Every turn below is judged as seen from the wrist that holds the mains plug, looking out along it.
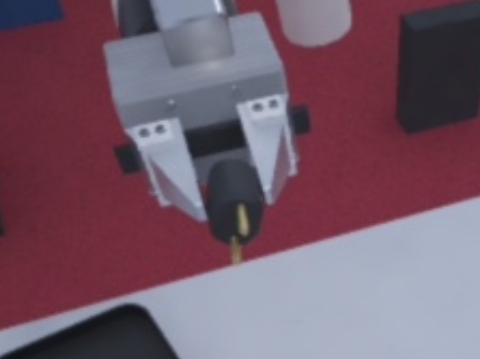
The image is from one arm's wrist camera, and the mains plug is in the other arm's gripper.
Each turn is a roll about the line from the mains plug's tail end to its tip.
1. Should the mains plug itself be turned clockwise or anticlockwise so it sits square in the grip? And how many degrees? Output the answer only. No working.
22° clockwise
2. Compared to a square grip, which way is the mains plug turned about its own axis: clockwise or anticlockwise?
anticlockwise
